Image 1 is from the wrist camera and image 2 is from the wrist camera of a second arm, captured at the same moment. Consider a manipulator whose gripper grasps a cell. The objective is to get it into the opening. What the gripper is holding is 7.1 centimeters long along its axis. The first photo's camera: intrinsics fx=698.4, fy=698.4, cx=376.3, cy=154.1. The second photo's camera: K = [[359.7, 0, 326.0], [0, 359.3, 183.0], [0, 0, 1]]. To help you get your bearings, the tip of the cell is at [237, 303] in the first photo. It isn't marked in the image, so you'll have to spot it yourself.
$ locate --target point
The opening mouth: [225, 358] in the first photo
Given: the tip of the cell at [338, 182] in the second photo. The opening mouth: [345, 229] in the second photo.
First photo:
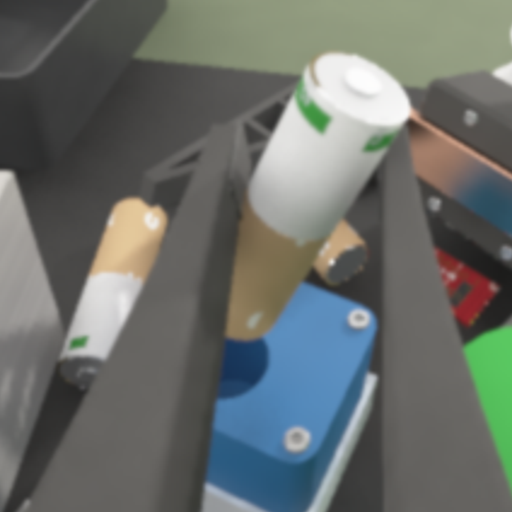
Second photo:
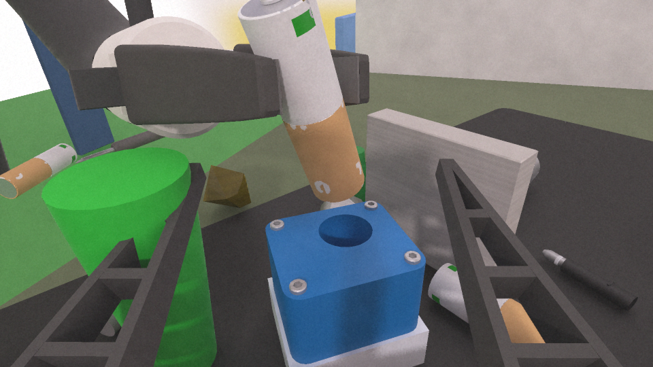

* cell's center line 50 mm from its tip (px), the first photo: [319, 159]
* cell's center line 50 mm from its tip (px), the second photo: [298, 68]
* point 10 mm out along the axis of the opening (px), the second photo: [345, 210]
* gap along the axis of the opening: 0.0248 m
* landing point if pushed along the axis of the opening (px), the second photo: [339, 233]
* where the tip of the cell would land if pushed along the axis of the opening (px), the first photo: [239, 359]

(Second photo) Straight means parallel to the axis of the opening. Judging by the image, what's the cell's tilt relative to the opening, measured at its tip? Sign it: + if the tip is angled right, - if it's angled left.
13°

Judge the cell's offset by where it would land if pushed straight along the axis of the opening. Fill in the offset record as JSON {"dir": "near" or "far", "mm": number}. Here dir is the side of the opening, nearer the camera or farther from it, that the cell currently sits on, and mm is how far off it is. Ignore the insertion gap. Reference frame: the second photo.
{"dir": "near", "mm": 2.5}

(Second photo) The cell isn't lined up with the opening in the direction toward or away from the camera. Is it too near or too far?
Too near

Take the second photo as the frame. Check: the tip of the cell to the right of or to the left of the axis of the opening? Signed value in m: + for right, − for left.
-0.0027

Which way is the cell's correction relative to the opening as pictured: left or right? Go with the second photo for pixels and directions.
Right

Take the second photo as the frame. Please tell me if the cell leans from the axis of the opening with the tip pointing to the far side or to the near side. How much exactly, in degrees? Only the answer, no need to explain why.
far side, 16 degrees

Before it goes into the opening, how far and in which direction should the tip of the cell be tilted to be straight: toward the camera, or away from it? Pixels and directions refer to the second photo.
16° toward the camera

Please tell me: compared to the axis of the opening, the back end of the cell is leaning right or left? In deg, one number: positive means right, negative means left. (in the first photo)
20

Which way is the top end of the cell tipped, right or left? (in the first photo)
It's tipped right.
